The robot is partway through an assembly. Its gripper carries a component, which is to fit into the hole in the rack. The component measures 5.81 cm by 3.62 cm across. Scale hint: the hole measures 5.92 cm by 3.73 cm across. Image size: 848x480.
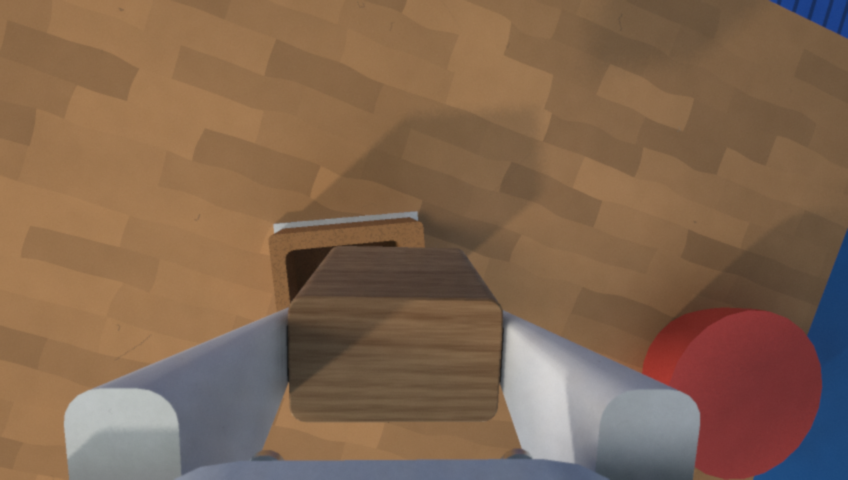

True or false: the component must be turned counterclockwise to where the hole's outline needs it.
True
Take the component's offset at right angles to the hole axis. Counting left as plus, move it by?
21.7 mm
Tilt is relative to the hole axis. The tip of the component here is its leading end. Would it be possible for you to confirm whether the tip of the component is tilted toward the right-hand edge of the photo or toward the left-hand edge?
It is tilted toward the right-hand edge.
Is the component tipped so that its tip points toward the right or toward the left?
Its tip points toward the right.
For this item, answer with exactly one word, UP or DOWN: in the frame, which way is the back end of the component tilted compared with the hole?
DOWN
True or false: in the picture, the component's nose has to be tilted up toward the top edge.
False
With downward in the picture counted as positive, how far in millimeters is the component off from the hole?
-4.8 mm
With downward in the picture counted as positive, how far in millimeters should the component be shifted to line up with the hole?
+4.8 mm
